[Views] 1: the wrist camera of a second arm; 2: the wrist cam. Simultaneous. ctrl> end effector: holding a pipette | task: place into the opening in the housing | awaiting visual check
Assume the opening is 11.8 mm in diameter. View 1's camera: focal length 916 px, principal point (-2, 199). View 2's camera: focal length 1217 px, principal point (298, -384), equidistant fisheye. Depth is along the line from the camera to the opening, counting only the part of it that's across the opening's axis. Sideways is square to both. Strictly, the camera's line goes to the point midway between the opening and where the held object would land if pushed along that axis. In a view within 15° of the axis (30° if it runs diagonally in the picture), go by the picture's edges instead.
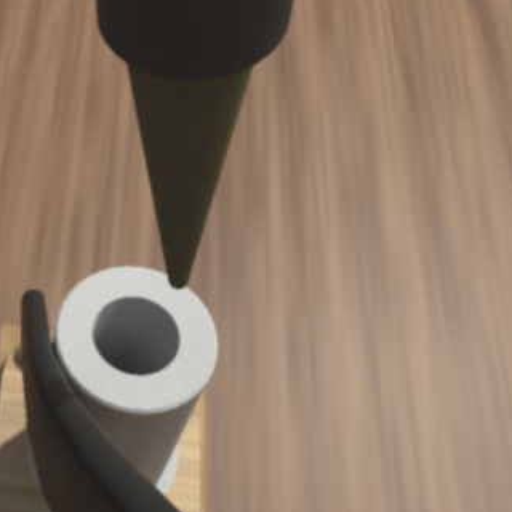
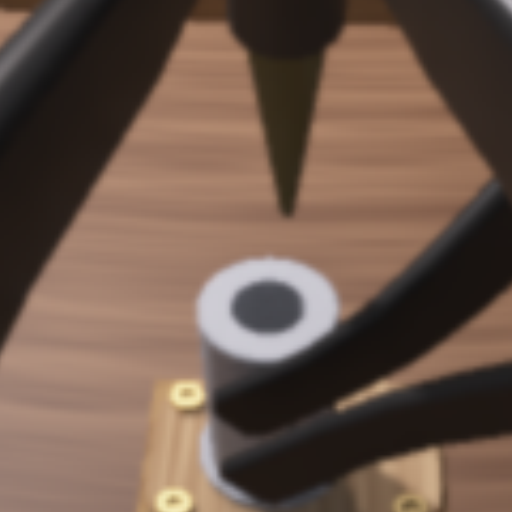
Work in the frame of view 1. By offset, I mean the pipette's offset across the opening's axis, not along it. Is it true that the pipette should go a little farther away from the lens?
Yes
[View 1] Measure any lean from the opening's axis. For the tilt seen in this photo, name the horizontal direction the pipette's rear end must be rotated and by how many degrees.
Right, 8°
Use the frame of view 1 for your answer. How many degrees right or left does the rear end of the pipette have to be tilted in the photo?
8° right.
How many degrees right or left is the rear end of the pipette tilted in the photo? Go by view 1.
8° left.
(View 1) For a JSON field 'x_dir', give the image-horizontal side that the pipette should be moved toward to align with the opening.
left
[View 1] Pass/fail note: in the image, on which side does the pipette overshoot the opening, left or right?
Right
